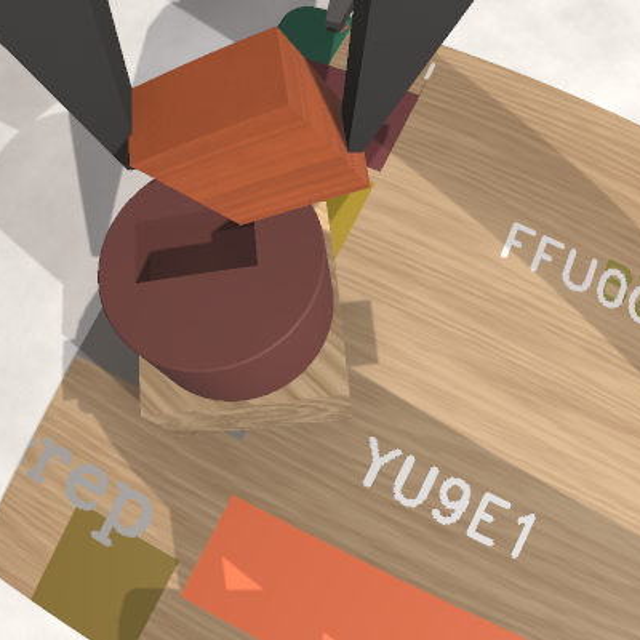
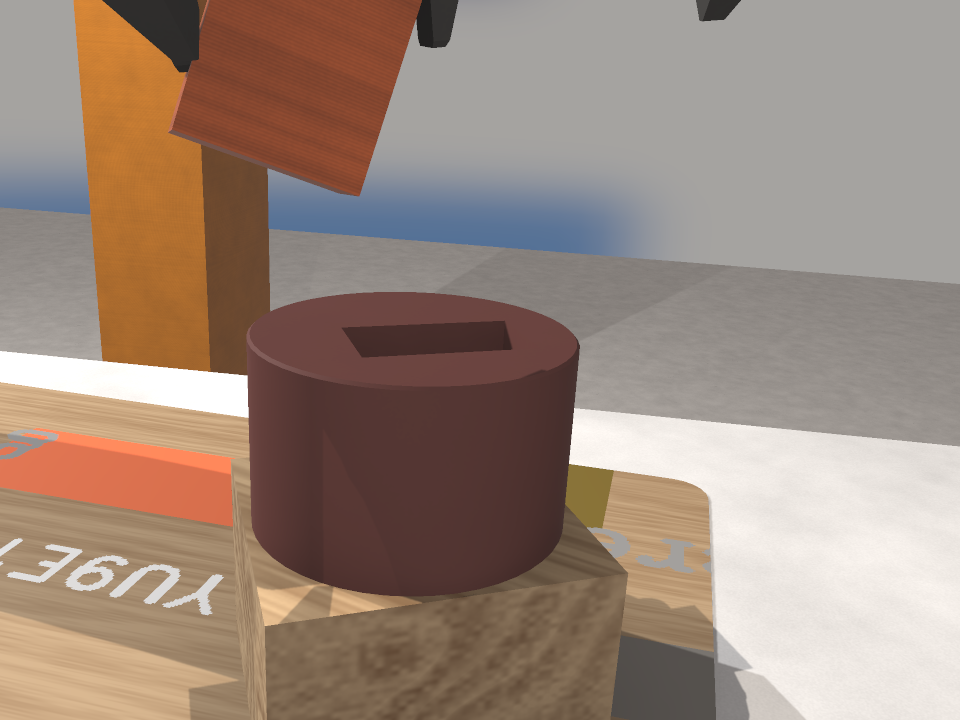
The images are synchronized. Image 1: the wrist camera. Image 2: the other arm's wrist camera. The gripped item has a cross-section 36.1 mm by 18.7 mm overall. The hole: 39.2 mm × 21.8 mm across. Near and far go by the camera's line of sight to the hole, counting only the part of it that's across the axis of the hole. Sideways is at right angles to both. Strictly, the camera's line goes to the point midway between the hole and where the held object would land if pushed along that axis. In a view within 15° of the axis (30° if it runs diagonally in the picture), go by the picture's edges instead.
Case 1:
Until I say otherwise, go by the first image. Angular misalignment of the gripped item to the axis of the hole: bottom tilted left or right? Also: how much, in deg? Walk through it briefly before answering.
Bottom at (298, 173)
30 mm back along its center line: (241, 127)
If it were straight, that would be at (282, 103)
The difference has a component of 47.3 px left
At about 4.61 px/mm, that's 47.3 / 4.61 = 10.3 mm
Its back end leans asin(10.3 / 30) = 20° that way, so its bottom points right
Answer: right, 20 degrees

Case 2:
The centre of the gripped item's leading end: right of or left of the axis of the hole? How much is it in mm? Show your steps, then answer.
Bottom at (298, 173), hole at (193, 242)
Gap along the axis ≈ 36.5 mm
Pushed straight in, it lands at (311, 234)
Its miss has a component of 112.3 px right
Scale that way ≈ 3.23 px/mm
Offset = 112.3 / 3.23 = 34.8 mm
Answer: right, 34.8 mm

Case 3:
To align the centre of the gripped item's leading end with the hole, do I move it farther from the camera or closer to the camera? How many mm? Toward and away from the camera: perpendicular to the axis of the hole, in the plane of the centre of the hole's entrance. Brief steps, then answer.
The first image: bottom at (298, 173), hole at (193, 242)
The second image: bottom at (262, 164), hole at (439, 337)
Let g be the gap along the axis, d the offset away from the first image's camera, and s the offset to the right in the first image
s ≈ 34.7 mm
In the first image it looks 1.7 mm out along the axis: 0.49 g + 0.86 d - 0.15 s = 1.7
In the second image it looks 32.5 mm out along the axis: 0.96 g - 0.24 d - 0.16 s = 32.5
Solving: g = 36.5 mm, d = -12.7 mm
Answer: farther, 12.7 mm

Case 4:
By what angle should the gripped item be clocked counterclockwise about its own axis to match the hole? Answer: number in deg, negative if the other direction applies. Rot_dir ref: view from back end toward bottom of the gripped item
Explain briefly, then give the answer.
Across its bottom, its midline runs from (237, 192) to (364, 153)
Matched to the hole, that would run from (237, 192) to (364, 153)
So it's rolled about 0°
Answer: 0

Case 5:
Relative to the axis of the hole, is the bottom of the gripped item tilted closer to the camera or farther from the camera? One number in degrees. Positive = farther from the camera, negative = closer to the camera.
1
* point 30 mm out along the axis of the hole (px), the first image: (166, 197)
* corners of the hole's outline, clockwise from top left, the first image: (135, 222), (252, 203), (257, 265), (135, 283)
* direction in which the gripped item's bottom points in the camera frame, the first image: [0.46, 0.06, 0.89]
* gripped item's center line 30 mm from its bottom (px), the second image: (308, 15)
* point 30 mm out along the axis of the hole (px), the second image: (445, 200)
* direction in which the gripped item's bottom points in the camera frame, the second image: [-0.32, 0.94, 0.09]
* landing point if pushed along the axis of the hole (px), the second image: (266, 341)
